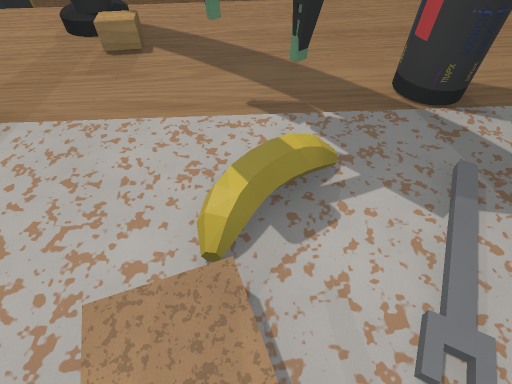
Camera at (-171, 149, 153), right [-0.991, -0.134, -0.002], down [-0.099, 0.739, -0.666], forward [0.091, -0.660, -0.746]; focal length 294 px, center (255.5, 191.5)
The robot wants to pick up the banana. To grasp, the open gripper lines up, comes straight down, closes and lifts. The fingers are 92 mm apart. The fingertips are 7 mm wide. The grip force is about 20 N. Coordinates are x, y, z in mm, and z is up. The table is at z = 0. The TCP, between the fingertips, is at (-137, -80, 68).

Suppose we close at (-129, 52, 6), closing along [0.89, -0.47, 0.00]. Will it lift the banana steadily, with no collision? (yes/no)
yes
